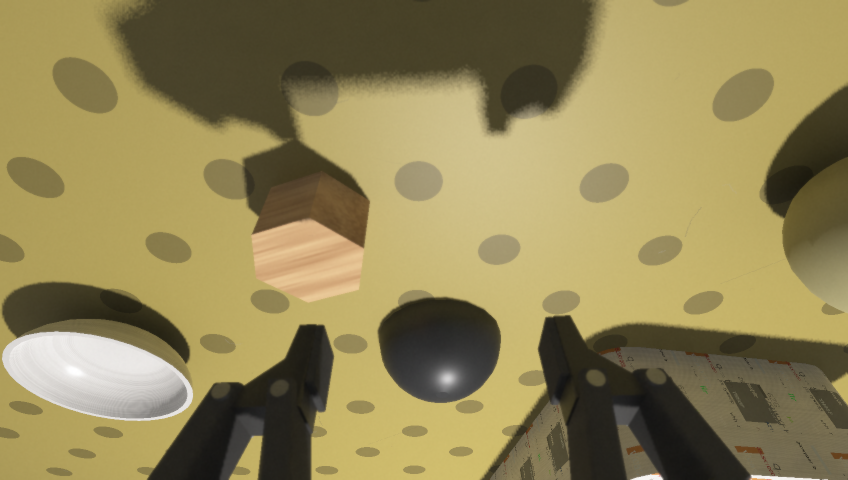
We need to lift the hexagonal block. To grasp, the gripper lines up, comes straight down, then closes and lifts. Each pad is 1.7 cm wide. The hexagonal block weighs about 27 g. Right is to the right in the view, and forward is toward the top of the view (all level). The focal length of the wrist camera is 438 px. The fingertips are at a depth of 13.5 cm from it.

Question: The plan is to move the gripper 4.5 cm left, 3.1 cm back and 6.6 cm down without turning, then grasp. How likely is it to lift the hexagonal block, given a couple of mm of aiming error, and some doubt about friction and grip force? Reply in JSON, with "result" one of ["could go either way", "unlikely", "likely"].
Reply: {"result": "could go either way"}
